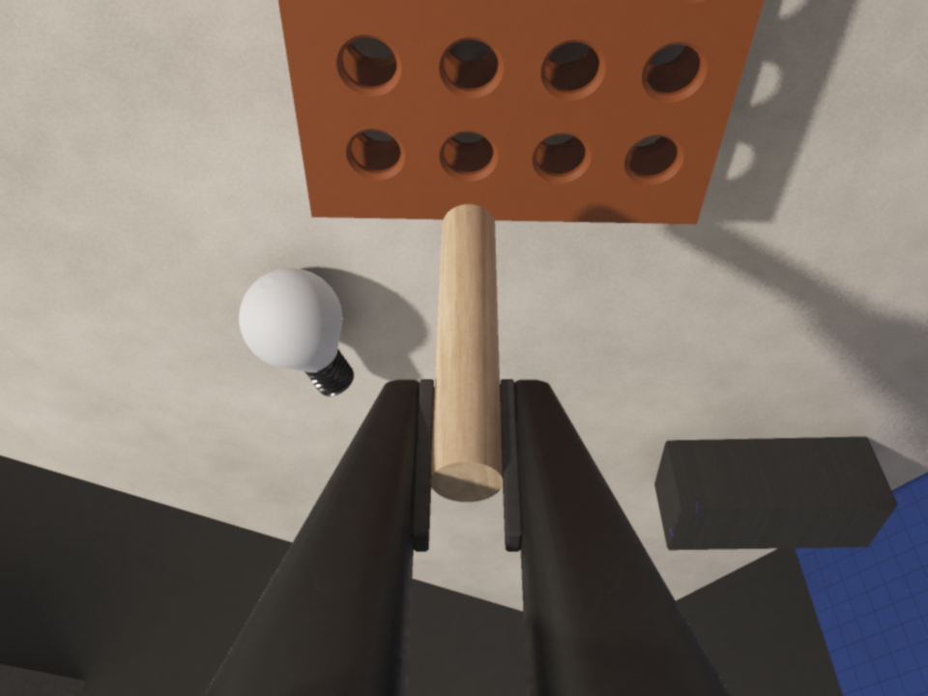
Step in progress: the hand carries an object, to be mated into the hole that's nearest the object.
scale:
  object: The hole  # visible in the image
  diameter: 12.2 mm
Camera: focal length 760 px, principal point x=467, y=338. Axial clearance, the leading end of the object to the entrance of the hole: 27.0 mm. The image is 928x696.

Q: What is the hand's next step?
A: It's lined up and straight, so push it straight in.
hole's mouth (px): x=468, y=156
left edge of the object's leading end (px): x=442, y=225
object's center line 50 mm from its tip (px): x=467, y=403
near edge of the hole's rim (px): x=468, y=134
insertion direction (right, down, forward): [0.00, -0.72, 0.69]
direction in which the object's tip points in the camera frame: [0.01, -0.72, 0.69]
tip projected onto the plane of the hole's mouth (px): x=468, y=157
